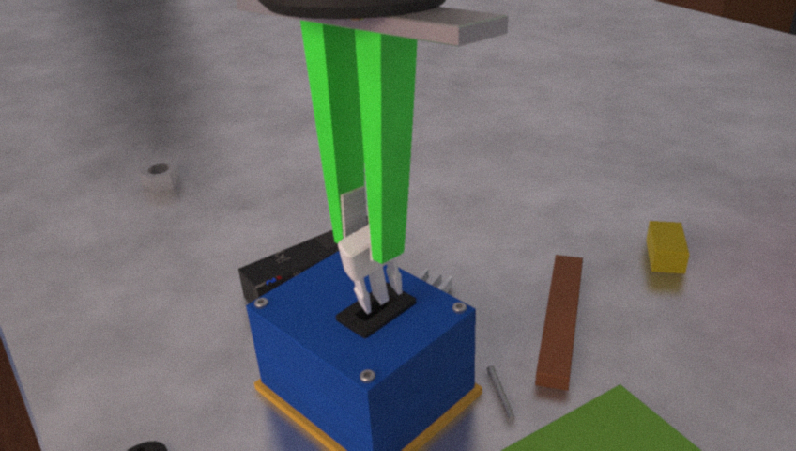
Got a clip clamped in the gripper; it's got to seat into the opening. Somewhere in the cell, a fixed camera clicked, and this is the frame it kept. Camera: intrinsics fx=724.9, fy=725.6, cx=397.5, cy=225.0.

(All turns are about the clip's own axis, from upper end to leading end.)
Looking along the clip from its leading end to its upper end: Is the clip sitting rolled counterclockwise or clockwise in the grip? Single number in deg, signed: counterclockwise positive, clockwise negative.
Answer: 17
